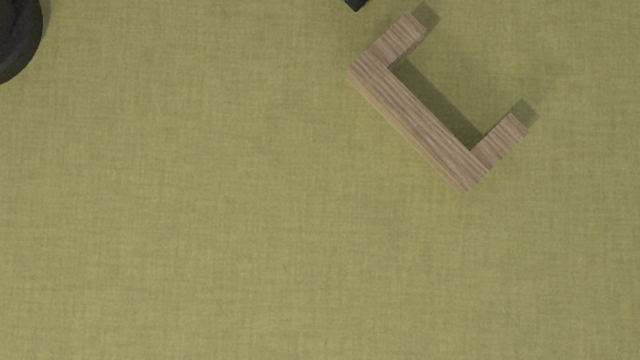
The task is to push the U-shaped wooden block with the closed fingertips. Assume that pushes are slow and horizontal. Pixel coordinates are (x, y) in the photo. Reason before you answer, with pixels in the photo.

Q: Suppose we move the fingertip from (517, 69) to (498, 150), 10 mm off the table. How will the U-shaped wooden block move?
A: Center of mass: (426, 112)
Looking along the push, its line passes 52 mm left of the center of mass.
Pushing on the left turns it clockwise.
Answer: It slides, and turns clockwise by about 20° (seen from above).
